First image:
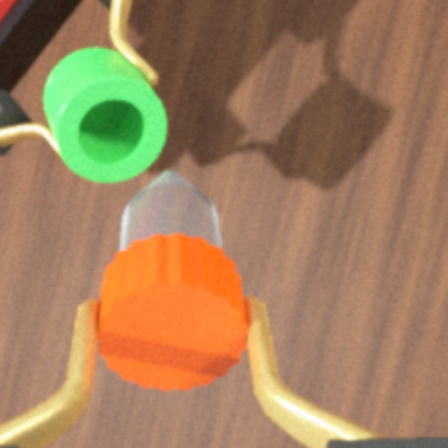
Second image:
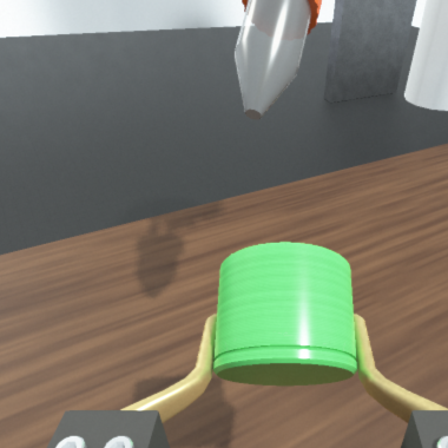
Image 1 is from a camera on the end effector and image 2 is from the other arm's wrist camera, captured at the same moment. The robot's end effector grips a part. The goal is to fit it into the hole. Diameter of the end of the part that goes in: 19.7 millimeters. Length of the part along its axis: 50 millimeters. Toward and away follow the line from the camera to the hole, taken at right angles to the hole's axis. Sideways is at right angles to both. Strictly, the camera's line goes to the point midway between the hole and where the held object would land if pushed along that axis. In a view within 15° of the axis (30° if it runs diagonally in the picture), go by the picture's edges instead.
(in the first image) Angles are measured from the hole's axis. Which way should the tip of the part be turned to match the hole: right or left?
Left
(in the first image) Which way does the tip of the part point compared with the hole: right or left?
Right
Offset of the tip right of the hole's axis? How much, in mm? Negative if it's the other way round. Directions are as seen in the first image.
7
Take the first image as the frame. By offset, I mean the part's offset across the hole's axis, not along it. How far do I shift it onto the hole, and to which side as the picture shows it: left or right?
7 mm to the left
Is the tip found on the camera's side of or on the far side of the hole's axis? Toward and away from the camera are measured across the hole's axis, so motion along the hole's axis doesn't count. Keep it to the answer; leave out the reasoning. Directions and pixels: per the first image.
camera's side
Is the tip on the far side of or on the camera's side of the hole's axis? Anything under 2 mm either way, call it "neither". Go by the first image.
camera's side
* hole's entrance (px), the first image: [113, 133]
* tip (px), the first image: [170, 180]
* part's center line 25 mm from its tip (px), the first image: [171, 246]
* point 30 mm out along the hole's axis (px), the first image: [138, 182]
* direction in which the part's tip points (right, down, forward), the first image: [-0.02, -0.63, 0.78]
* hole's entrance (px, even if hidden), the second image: [285, 272]
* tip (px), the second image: [253, 114]
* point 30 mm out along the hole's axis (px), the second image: [285, 176]
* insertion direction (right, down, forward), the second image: [0.00, 0.93, -0.38]
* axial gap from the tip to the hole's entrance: 48 mm
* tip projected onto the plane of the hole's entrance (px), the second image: [247, 264]
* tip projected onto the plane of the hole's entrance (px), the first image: [121, 98]
